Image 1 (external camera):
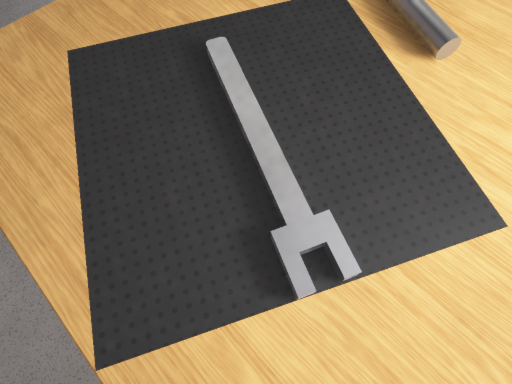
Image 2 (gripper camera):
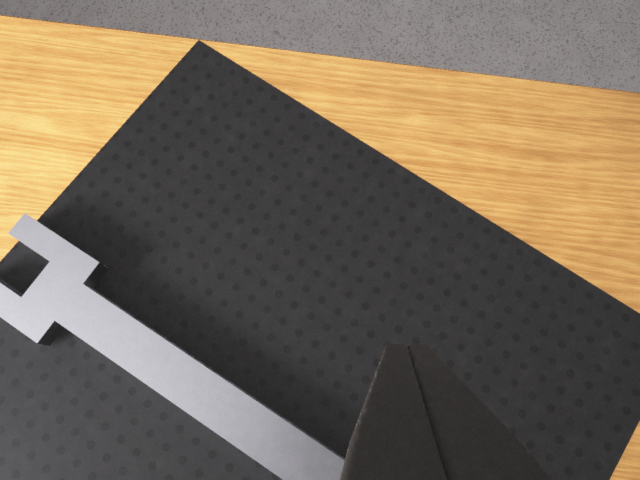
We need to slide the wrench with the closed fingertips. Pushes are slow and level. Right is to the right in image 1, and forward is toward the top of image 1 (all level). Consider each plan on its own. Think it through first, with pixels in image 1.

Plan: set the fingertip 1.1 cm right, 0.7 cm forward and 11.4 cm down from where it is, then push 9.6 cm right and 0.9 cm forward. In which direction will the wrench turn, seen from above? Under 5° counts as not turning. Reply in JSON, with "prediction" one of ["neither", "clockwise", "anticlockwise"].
Center of mass: (266, 152)
Path: (195, 95) to (292, 87)
Looking along the push, its line passes 7.1 cm left of the center of mass.
Pushing on the left turns it clockwise.
Answer: {"prediction": "clockwise"}

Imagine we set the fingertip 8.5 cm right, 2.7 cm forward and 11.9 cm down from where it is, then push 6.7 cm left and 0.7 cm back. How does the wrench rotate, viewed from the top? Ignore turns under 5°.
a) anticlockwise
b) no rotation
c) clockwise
Center of mass: (266, 152)
Path: (270, 83) to (204, 89)
Looking along the push, its line passes 8.3 cm right of the center of mass.
Pushing on the right turns it counterclockwise.
Answer: a
